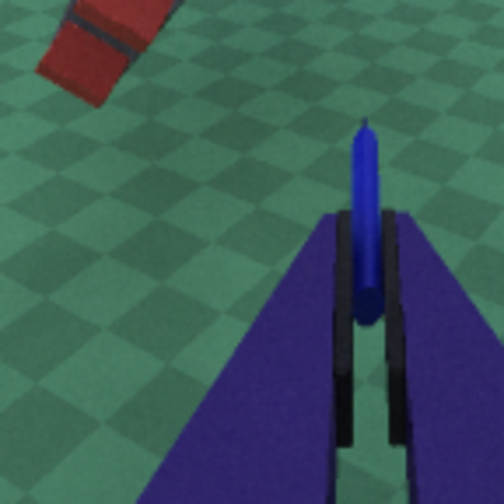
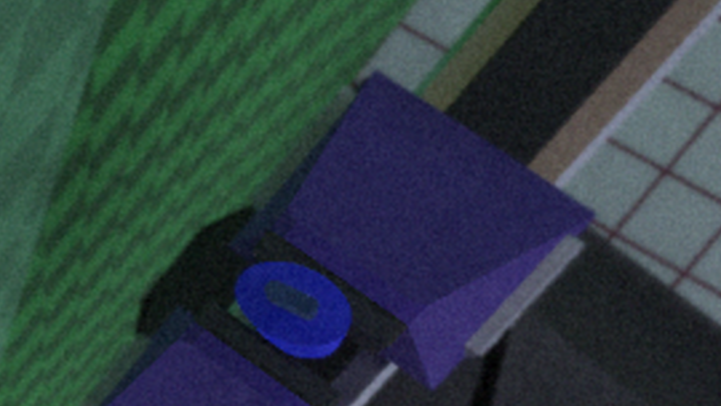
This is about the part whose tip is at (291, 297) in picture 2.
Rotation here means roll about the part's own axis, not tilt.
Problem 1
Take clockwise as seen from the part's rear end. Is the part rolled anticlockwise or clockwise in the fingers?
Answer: clockwise
